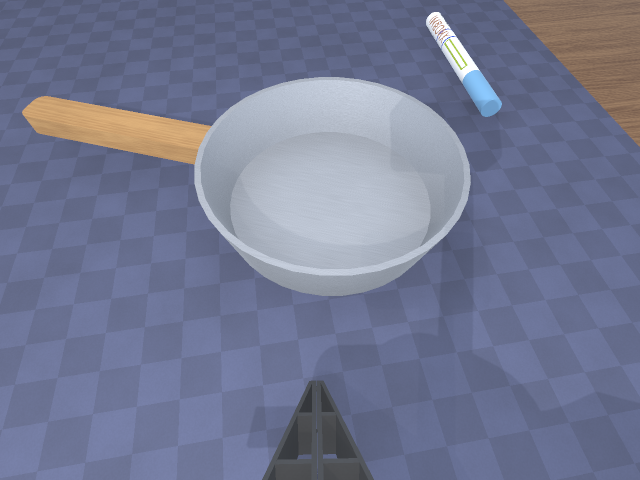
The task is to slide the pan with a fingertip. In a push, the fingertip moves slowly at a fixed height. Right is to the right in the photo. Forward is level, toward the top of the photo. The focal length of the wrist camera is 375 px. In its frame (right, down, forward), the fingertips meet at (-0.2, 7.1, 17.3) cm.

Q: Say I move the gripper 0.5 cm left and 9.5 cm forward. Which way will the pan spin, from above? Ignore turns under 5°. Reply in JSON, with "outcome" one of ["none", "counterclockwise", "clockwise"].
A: {"outcome": "none"}

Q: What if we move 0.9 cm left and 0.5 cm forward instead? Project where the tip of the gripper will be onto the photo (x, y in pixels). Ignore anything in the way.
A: (297, 383)

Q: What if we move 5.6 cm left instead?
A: (195, 394)

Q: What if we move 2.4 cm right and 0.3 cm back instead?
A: (368, 401)

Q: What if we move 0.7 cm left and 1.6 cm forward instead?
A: (302, 359)

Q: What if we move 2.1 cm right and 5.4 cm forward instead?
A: (355, 288)
